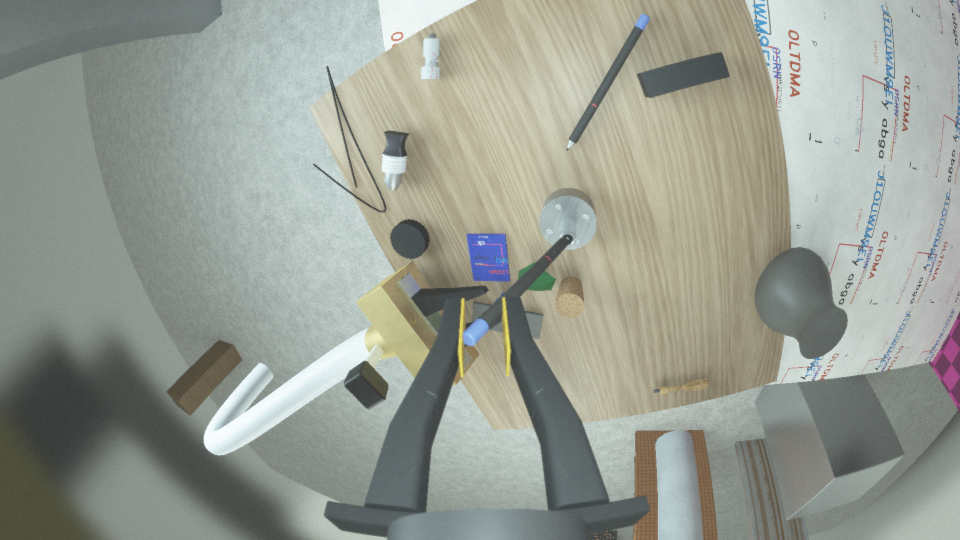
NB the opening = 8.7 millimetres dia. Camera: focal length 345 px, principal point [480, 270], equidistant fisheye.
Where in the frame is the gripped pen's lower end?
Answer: [568, 237]
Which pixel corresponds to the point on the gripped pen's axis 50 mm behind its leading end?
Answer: [543, 263]
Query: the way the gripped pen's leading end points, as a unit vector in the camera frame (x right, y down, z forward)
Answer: [0.54, -0.42, 0.73]
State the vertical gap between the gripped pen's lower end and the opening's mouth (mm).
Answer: 2.7 mm
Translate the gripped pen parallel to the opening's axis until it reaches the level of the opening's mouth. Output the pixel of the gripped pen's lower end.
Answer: [568, 236]
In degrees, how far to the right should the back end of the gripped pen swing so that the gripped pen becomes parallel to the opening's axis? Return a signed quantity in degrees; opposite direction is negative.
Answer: +17
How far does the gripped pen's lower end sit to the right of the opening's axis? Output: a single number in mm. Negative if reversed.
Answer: +0.1
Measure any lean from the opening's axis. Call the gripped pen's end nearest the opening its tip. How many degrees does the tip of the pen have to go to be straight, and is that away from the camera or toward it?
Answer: 2°, toward the camera
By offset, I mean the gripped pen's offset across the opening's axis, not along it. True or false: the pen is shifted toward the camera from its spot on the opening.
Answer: True
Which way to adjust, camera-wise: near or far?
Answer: Far.
